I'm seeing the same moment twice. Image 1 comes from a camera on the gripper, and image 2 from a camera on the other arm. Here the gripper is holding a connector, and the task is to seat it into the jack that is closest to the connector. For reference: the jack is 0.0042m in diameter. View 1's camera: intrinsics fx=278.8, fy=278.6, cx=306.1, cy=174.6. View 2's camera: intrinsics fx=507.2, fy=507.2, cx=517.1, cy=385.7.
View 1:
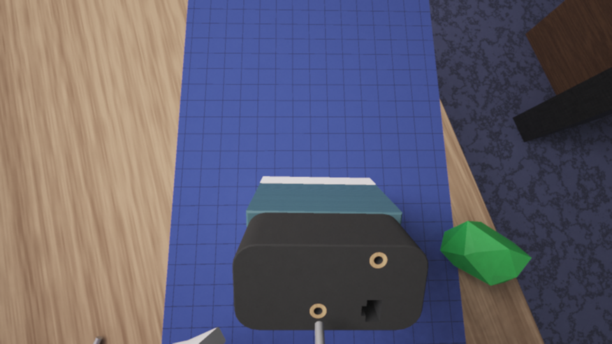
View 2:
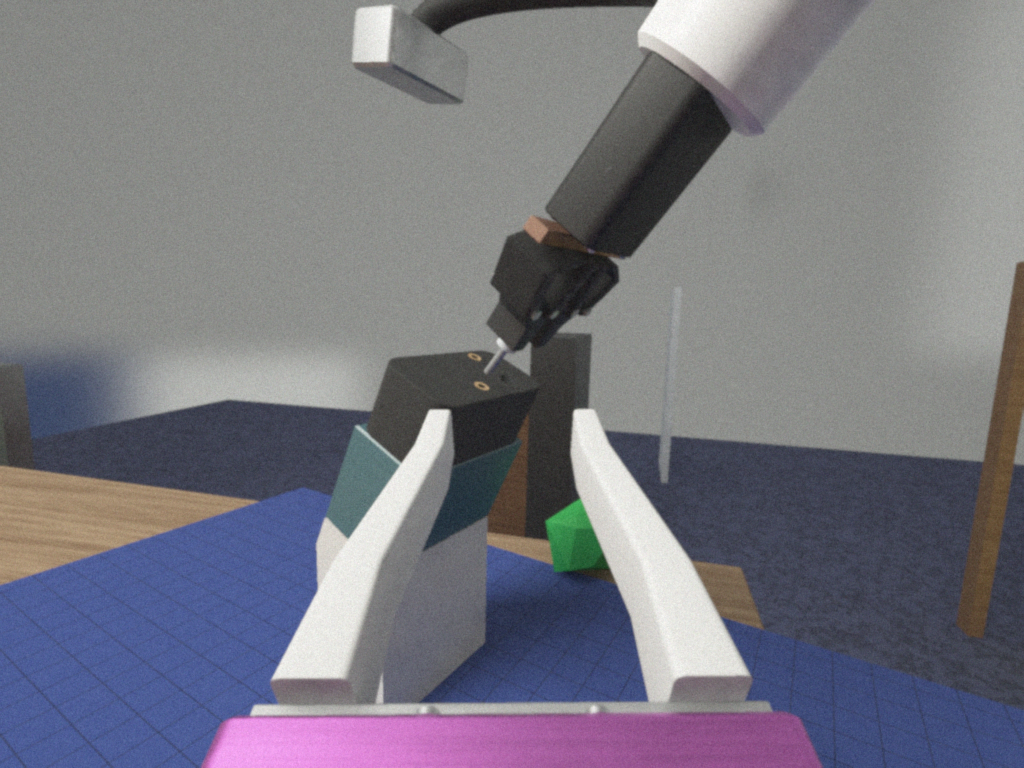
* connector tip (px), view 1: (319, 322)
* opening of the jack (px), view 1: (318, 311)
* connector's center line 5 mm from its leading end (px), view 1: (319, 334)
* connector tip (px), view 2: (487, 373)
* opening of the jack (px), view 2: (481, 386)
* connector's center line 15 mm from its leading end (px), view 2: (503, 351)
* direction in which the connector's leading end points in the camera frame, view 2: [-0.55, 0.70, 0.46]
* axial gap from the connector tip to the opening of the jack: 7.3 mm
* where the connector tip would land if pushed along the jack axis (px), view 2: (481, 386)
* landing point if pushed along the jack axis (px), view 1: (318, 311)
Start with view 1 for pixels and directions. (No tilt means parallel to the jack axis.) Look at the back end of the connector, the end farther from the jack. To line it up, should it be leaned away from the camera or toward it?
Toward it
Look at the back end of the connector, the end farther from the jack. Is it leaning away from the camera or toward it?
Away
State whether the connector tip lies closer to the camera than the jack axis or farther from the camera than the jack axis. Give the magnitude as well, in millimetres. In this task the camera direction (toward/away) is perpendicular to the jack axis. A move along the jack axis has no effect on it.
0.0 mm
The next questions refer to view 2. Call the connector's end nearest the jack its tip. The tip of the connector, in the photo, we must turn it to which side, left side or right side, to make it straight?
right
